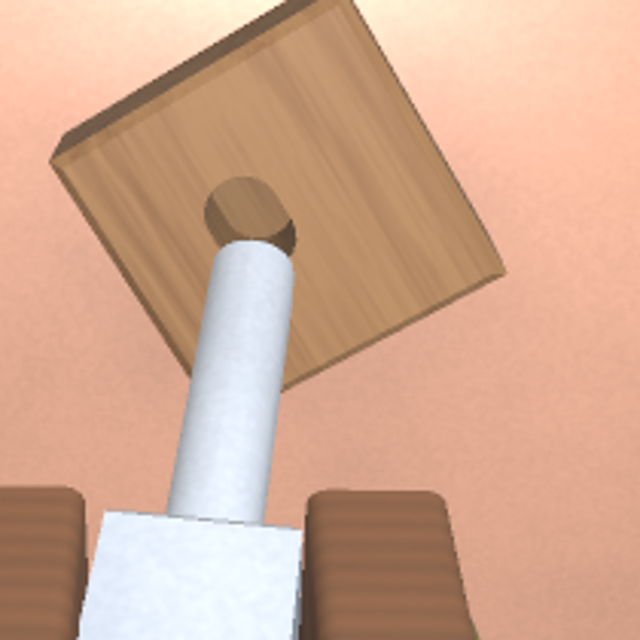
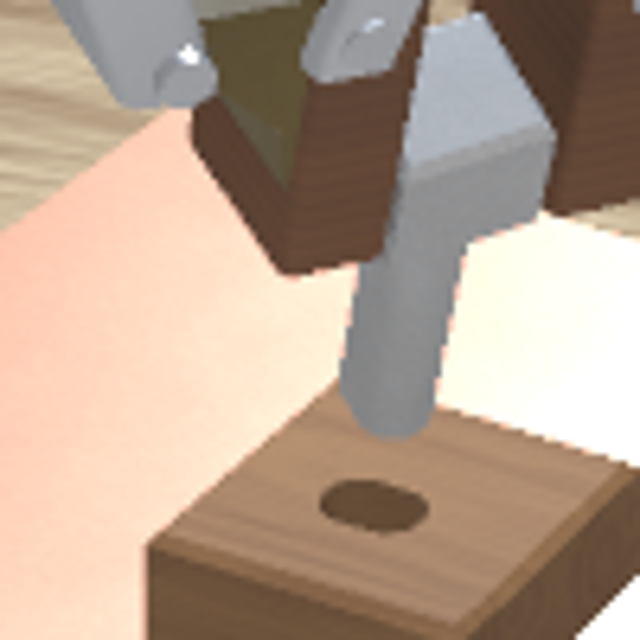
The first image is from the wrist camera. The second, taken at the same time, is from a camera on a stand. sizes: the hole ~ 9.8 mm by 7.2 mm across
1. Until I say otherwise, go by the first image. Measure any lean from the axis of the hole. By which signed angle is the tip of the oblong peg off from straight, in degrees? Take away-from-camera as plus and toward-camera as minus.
-24°
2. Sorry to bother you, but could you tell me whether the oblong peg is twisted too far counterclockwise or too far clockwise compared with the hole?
Clockwise
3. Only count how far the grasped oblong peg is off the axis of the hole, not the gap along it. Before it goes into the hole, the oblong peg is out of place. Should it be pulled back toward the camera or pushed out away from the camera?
Pulled back
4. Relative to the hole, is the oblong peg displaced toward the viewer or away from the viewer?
Away from the viewer
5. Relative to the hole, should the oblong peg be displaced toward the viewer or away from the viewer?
Toward the viewer
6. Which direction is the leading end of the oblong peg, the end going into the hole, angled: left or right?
right
